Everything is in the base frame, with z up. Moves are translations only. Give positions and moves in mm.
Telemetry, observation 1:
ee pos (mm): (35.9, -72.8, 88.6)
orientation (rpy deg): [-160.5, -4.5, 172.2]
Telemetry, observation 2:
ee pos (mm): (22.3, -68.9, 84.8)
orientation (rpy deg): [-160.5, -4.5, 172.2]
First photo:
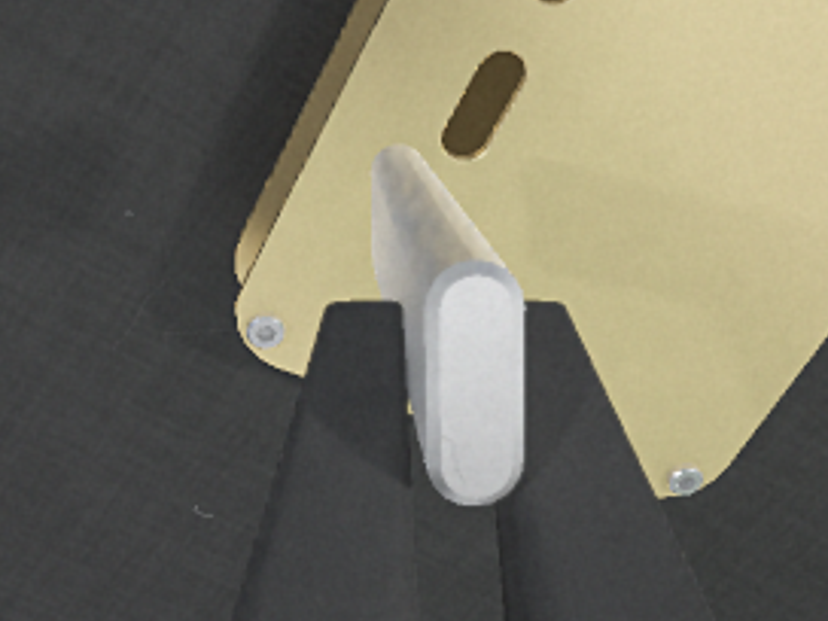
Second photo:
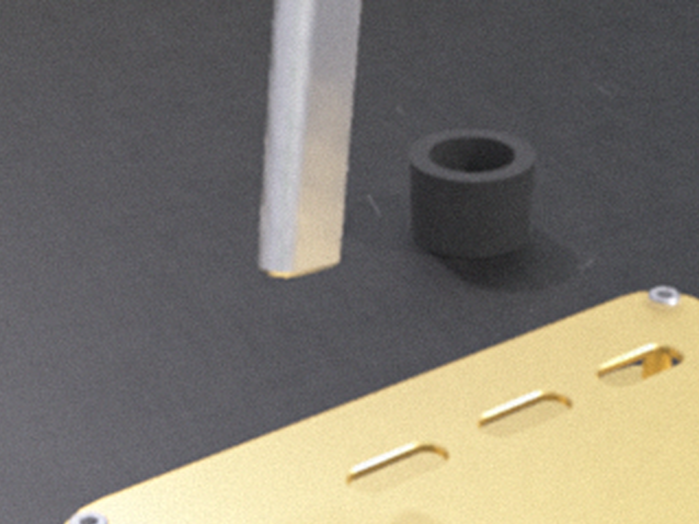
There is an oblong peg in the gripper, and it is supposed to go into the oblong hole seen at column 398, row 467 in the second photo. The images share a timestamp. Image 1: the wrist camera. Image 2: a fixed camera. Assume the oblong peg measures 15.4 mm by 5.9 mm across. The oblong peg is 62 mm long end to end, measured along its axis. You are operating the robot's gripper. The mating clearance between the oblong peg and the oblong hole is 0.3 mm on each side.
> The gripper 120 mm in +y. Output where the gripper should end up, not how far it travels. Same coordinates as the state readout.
(22.3, 51.1, 84.8)
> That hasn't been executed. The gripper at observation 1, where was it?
(35.9, -72.8, 88.6)
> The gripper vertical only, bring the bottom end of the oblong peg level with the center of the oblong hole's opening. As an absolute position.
(22.3, -68.9, 57.0)
